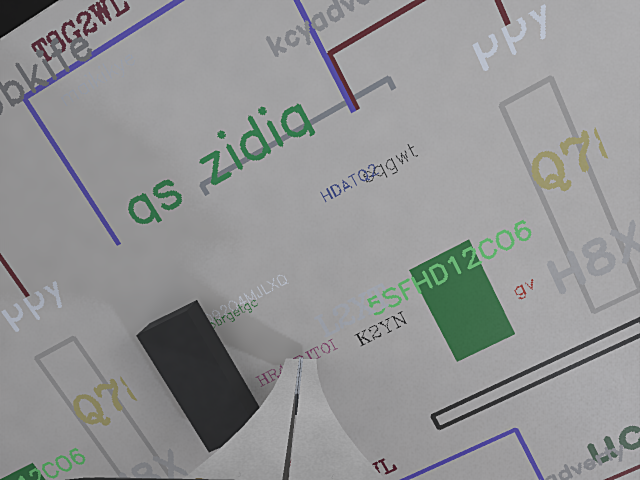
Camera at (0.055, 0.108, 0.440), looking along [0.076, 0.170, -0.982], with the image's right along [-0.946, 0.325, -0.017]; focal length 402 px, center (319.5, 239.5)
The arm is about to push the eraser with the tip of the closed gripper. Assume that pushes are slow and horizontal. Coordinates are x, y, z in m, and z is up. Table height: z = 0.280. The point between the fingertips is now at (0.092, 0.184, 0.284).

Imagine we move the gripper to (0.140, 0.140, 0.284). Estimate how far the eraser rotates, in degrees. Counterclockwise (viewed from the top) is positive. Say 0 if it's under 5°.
26
